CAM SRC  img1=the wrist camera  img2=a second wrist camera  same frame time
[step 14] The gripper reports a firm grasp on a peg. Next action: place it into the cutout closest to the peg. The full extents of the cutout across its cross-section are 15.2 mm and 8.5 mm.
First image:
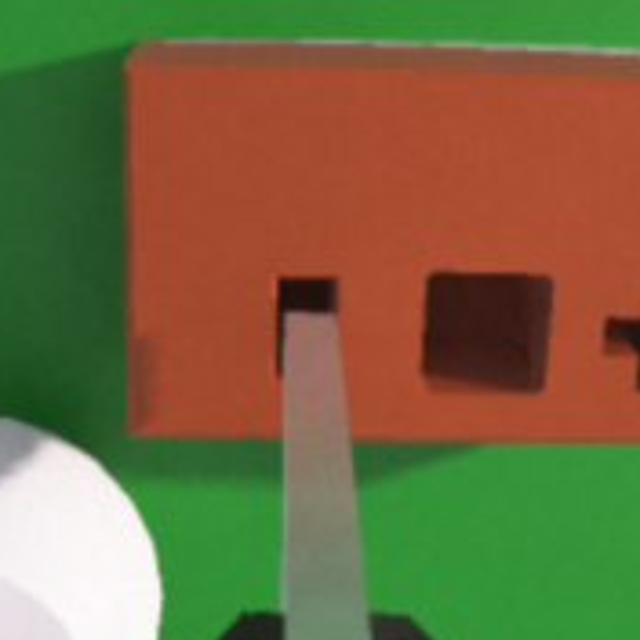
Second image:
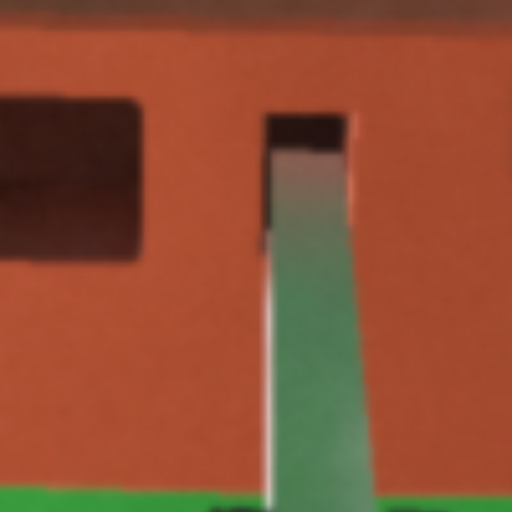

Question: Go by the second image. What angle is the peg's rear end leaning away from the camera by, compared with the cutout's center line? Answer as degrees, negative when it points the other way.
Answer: 0
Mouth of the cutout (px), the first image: (305, 330)
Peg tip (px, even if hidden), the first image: (308, 359)
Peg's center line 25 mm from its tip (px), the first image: (312, 437)
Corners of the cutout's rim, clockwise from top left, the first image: (275, 277), (337, 279), (334, 382), (273, 381)
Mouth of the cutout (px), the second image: (306, 186)
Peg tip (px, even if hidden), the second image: (305, 214)
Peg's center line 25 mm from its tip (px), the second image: (309, 331)
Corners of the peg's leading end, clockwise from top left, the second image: (279, 156), (333, 157), (329, 272), (276, 271)
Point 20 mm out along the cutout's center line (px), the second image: (310, 269)
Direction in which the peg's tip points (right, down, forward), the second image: [0.03, -0.33, 0.94]
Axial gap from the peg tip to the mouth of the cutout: 9.1 mm
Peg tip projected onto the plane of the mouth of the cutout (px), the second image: (303, 179)
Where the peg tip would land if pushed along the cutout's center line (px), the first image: (307, 336)
